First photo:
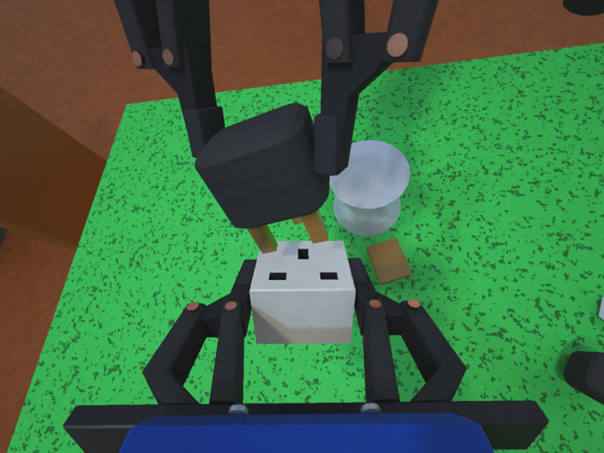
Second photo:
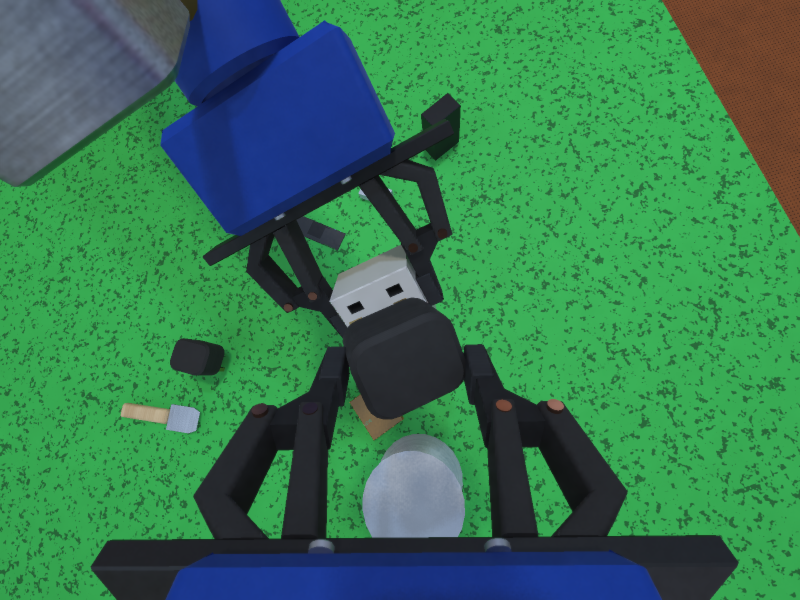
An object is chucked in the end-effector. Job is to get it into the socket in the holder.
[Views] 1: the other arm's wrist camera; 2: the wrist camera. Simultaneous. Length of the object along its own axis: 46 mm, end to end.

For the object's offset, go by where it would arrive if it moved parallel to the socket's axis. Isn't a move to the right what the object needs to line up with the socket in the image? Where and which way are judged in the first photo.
Yes
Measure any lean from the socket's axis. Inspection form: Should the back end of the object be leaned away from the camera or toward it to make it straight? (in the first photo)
The back end should be leaned 9° away from the camera.
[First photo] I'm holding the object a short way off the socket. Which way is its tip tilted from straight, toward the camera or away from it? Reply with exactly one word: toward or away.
away
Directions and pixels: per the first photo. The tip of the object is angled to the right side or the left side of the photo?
It is angled to the right side.
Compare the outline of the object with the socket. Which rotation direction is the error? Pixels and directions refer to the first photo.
Clockwise
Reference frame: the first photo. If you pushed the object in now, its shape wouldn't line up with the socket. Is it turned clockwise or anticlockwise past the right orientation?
It's turned clockwise past it.
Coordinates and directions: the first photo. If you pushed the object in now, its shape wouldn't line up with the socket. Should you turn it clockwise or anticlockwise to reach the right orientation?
Turn it anticlockwise.
